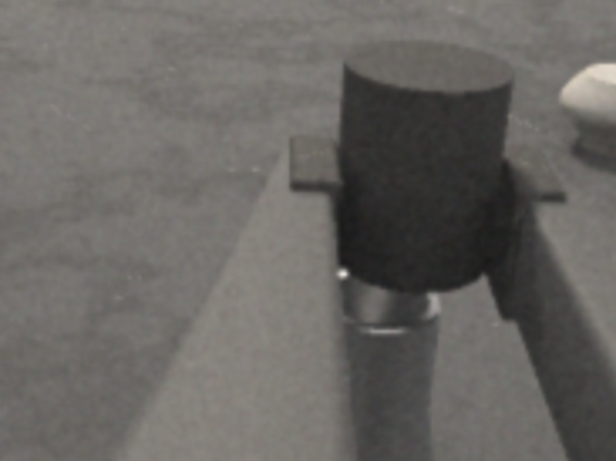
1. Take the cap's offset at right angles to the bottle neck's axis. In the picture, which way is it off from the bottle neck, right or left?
right
